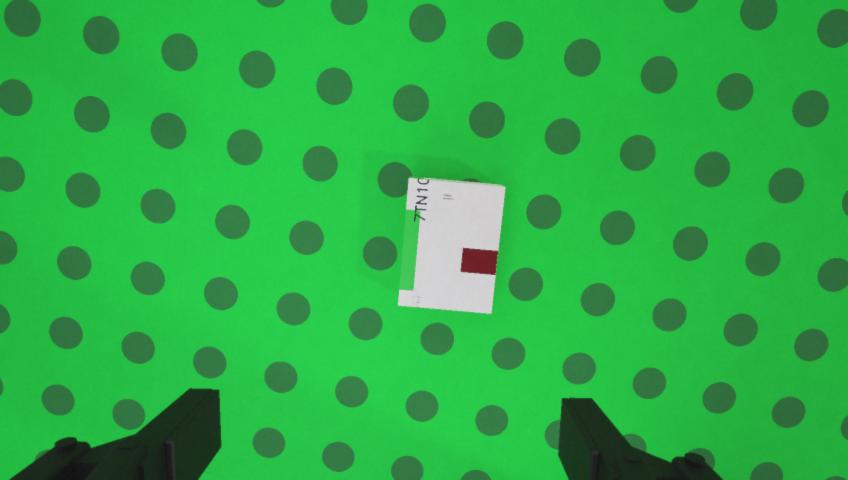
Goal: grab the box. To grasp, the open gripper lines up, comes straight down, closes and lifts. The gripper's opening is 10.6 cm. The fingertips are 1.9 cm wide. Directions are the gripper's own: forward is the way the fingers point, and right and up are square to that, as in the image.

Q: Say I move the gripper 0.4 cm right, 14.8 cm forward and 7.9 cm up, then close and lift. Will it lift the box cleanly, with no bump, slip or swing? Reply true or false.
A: false

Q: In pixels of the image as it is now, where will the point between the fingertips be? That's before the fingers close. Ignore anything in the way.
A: (417, 162)

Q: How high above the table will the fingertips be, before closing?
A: 1.6 cm
